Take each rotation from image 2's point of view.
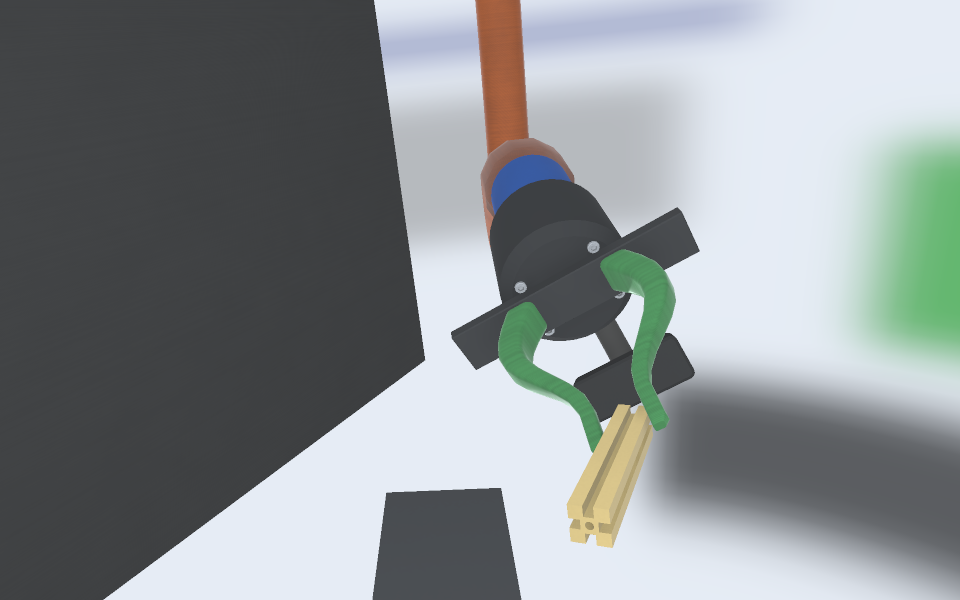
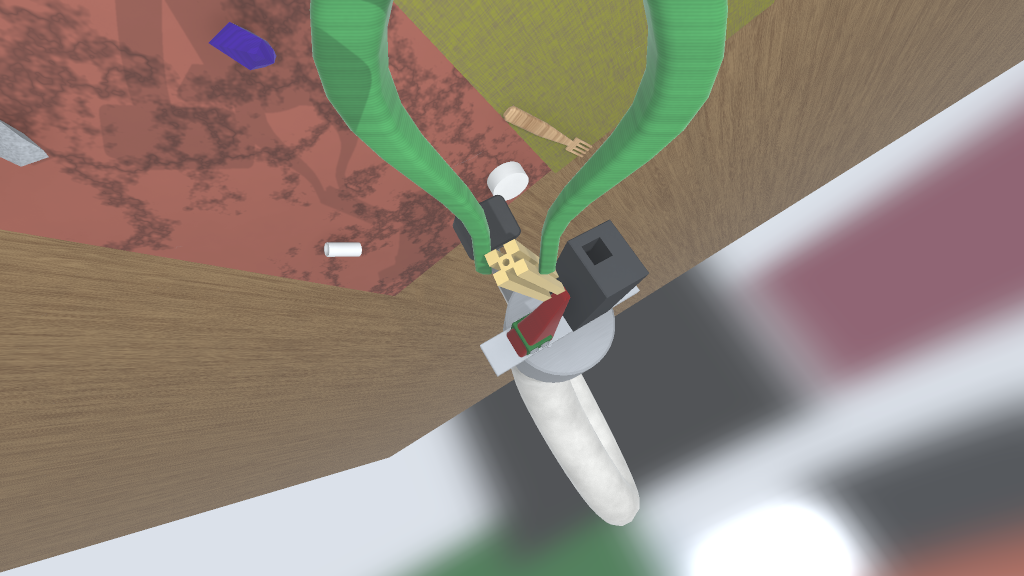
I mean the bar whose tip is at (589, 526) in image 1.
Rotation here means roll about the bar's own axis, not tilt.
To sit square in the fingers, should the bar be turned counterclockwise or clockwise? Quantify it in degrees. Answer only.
Clockwise, 24°
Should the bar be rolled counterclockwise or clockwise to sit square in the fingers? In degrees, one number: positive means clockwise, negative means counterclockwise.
24
